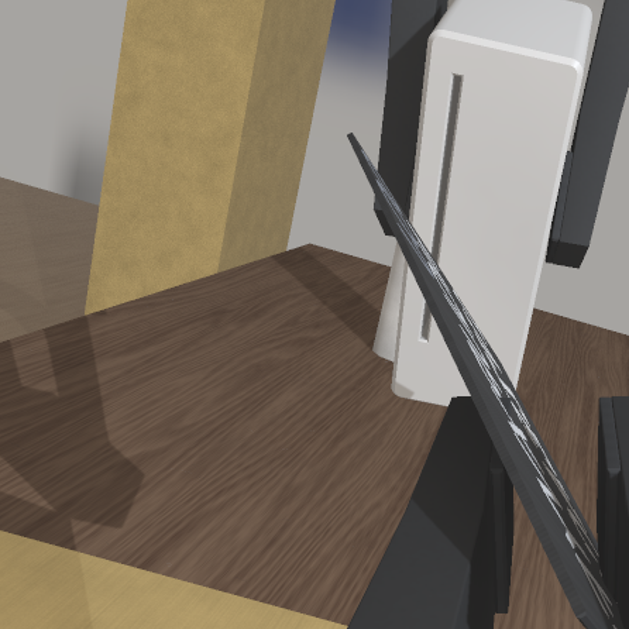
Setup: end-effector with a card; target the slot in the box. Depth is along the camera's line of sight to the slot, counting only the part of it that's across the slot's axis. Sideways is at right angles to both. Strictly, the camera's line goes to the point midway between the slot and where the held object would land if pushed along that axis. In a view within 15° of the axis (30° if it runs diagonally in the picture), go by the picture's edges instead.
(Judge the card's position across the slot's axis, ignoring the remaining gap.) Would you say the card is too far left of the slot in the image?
No

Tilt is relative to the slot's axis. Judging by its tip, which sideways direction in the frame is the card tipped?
Left

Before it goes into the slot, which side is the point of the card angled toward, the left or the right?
It's angled toward the left.

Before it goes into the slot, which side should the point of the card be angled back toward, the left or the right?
It should be angled back toward the right.

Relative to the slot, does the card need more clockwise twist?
Yes.

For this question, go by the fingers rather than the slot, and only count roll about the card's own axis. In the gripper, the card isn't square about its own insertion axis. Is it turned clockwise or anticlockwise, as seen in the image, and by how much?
anticlockwise, 22°

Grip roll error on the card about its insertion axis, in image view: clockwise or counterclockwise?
counterclockwise

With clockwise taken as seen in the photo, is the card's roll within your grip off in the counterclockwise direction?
Yes

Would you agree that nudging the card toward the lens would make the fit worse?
Yes

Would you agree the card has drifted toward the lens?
Yes
